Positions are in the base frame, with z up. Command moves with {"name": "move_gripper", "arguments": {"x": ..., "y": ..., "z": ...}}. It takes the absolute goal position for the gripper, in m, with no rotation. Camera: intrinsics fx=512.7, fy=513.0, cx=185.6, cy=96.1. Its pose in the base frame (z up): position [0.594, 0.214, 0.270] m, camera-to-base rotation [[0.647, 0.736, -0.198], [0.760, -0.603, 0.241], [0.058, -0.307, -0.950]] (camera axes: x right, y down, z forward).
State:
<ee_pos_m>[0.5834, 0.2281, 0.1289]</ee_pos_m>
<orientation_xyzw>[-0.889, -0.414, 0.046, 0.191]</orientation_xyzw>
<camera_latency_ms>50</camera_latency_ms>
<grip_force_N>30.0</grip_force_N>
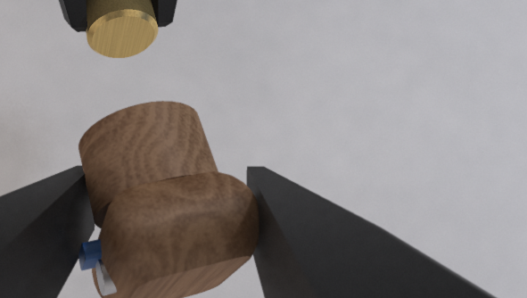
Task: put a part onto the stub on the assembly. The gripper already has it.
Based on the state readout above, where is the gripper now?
[0.5834, 0.2281, 0.1289]
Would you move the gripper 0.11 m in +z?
{"name": "move_gripper", "arguments": {"x": 0.5834, "y": 0.2281, "z": 0.2389}}
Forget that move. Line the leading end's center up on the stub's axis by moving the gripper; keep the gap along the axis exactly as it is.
{"name": "move_gripper", "arguments": {"x": 0.5831, "y": 0.2297, "z": 0.1325}}
